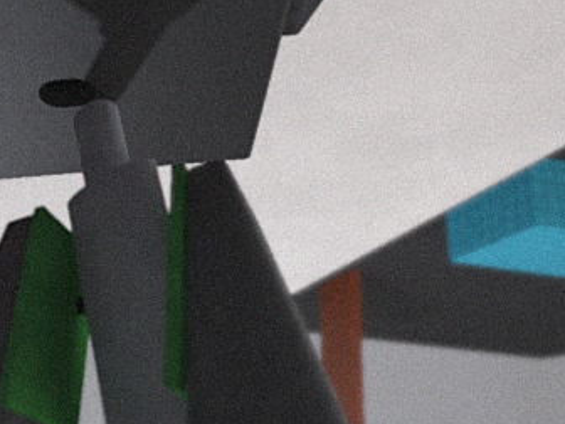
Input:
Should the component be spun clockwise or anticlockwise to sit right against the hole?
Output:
clockwise

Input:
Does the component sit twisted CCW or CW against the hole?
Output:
It sits twisted 33.1° CCW.

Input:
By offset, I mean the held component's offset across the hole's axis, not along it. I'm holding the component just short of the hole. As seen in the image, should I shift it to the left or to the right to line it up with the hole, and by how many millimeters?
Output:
To the left, 2.8 mm

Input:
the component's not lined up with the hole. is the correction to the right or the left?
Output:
to the left

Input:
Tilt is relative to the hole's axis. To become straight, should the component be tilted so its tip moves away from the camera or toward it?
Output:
It should be tilted so its tip moves toward the camera.

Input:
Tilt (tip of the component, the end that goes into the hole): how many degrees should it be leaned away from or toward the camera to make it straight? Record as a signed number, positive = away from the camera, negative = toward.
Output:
-2.0°

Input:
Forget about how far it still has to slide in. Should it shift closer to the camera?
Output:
Yes

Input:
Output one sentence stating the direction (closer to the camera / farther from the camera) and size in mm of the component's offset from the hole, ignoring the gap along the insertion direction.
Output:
The component is 1.9 mm farther from the camera.

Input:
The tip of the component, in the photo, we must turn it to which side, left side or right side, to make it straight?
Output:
right

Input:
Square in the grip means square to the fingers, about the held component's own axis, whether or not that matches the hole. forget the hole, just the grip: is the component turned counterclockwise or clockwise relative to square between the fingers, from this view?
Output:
counterclockwise

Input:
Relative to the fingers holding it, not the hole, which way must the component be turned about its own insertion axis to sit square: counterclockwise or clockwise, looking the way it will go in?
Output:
Clockwise
